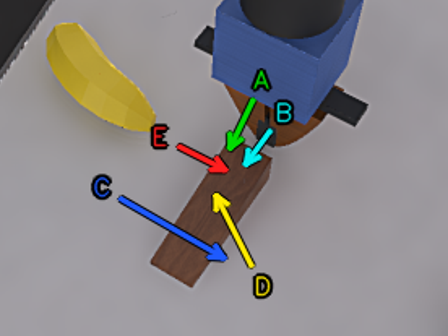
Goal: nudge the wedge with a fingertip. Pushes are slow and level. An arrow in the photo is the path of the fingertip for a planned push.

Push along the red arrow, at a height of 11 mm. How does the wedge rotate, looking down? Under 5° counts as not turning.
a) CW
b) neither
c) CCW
a
